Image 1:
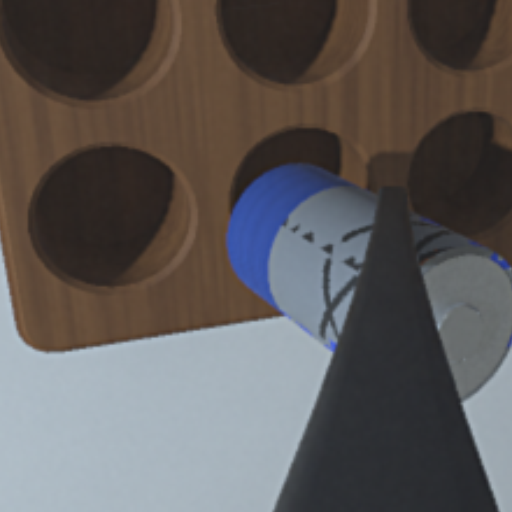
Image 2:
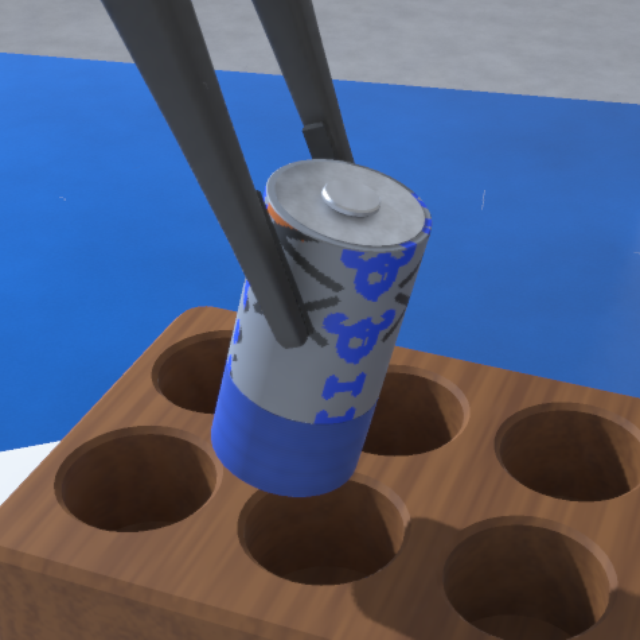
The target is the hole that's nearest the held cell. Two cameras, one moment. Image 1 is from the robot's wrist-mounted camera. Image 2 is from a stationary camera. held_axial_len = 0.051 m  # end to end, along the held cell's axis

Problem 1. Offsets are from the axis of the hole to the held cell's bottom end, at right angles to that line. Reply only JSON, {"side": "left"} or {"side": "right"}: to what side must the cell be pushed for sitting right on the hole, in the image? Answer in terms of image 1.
{"side": "right"}

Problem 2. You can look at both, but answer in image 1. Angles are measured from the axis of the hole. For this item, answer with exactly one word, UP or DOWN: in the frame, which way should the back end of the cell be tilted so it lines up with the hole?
DOWN

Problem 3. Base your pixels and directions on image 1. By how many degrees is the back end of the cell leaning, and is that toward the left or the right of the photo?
13°, toward the right.

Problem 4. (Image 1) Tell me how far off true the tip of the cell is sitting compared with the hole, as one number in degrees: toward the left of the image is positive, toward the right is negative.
13°

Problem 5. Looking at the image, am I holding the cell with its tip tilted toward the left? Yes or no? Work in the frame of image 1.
Yes
